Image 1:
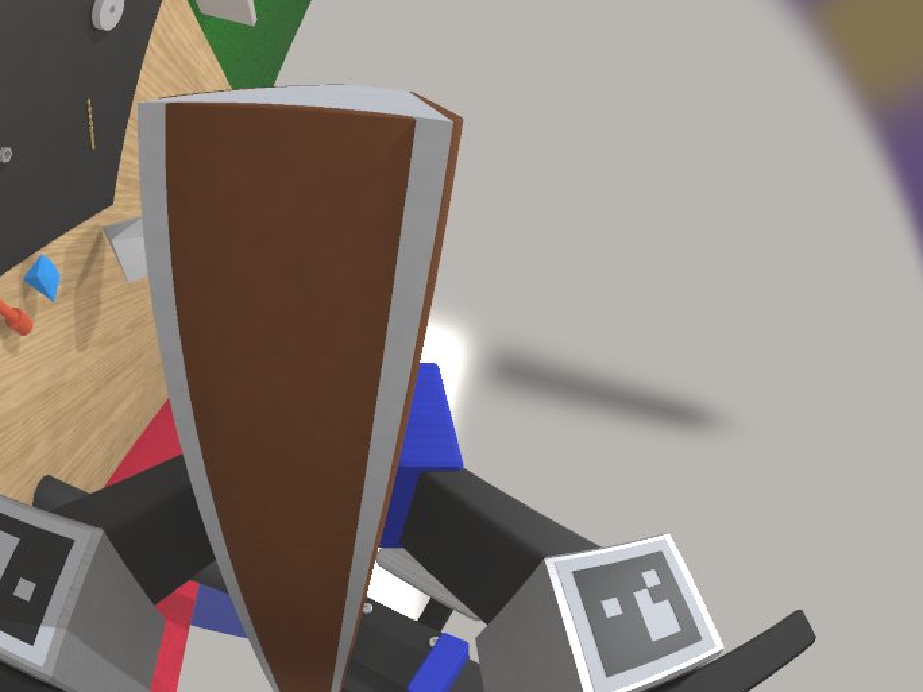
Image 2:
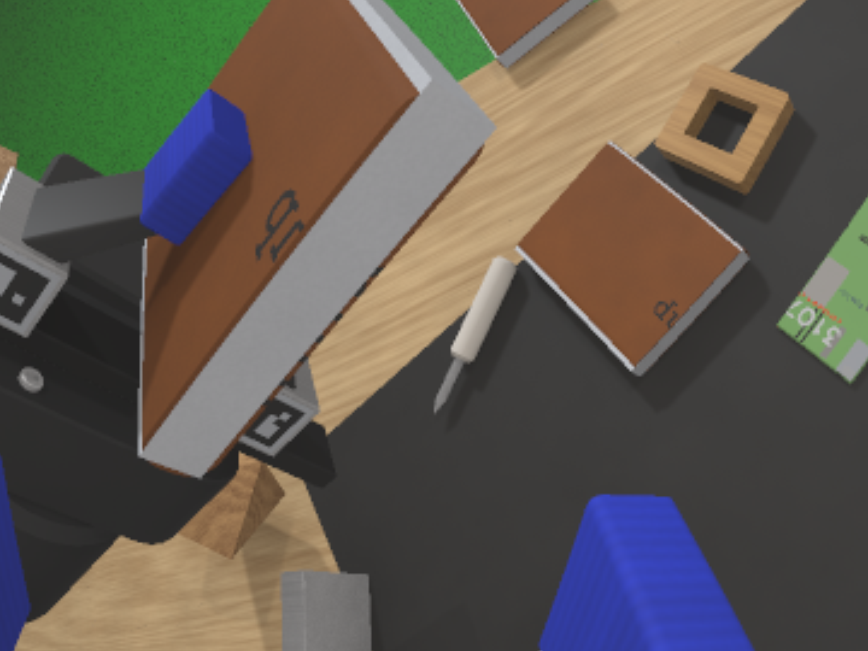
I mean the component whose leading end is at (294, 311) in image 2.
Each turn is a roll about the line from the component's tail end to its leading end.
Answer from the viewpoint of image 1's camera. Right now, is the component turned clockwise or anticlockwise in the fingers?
Clockwise
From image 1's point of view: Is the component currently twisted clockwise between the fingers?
Yes
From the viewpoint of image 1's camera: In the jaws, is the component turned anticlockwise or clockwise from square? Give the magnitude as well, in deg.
Clockwise, 5 degrees
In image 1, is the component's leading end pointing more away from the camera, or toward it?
Away
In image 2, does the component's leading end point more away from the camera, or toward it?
Toward
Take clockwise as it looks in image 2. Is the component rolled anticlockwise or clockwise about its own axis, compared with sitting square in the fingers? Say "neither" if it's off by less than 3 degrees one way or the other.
Anticlockwise
